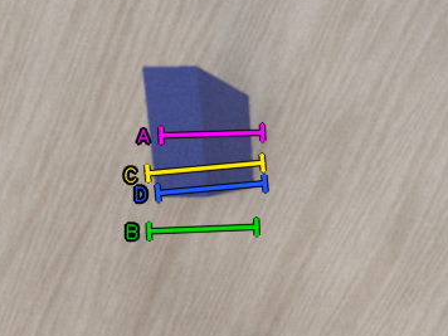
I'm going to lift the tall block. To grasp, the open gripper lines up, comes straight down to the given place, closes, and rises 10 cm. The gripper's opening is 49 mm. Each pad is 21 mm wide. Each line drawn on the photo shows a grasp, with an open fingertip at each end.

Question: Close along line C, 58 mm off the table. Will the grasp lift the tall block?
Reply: Yes.
